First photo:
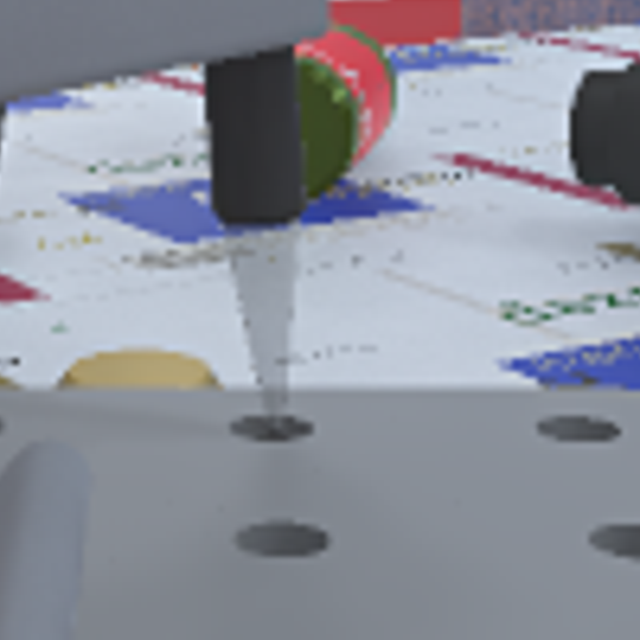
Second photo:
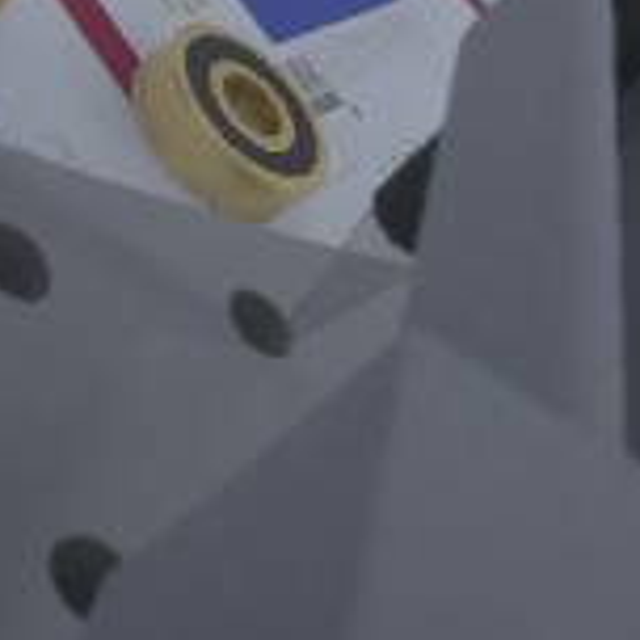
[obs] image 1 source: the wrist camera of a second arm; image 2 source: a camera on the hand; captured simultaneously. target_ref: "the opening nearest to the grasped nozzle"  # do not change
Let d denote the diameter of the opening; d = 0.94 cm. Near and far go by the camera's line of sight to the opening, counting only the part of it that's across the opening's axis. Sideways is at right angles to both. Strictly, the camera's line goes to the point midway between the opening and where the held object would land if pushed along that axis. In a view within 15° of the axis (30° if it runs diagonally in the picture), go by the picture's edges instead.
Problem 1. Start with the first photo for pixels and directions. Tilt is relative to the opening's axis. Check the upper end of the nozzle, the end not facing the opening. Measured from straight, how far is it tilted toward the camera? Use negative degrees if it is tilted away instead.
-3°

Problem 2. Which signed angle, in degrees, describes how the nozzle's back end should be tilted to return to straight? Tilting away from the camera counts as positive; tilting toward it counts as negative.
-3°

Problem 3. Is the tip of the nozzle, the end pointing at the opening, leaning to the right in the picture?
Yes

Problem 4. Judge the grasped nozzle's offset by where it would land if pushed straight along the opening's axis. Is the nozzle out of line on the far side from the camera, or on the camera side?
On the camera side, 3.1 mm.

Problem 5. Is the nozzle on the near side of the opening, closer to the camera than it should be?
Yes

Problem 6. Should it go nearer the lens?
No
